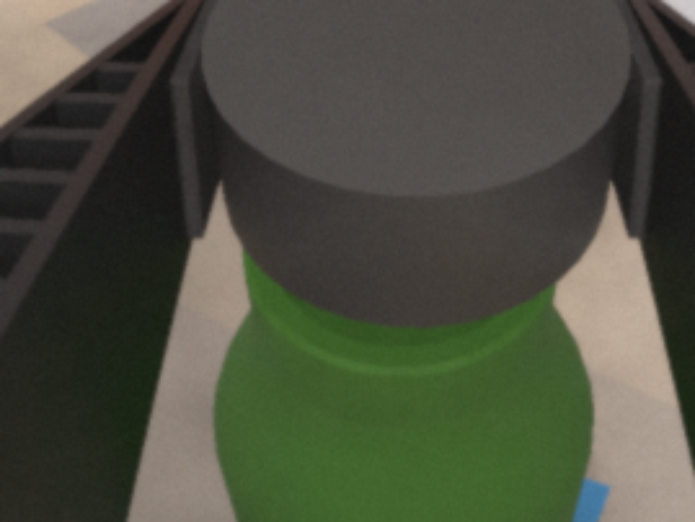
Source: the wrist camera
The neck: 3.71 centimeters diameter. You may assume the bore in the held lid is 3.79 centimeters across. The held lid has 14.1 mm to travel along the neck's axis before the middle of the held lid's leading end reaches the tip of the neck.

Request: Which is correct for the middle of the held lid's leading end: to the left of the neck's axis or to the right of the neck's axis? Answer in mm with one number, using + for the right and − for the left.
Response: 1.7
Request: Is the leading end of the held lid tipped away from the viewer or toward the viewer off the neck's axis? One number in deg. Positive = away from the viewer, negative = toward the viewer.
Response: 0
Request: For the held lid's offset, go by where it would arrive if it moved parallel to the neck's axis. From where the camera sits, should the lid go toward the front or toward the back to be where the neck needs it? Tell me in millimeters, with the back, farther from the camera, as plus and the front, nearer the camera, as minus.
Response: +2.4 mm
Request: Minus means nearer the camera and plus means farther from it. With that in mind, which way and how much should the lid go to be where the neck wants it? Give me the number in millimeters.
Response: +2.4 mm
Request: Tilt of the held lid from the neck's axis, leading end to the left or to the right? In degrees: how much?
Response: 0°
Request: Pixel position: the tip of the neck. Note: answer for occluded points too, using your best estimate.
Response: [401, 238]
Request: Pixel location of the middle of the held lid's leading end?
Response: [415, 172]
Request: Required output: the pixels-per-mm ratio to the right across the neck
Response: 8.6
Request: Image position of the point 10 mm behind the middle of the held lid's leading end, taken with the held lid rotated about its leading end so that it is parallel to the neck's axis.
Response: [415, 104]
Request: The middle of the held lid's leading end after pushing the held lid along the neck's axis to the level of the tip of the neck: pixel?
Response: [415, 254]
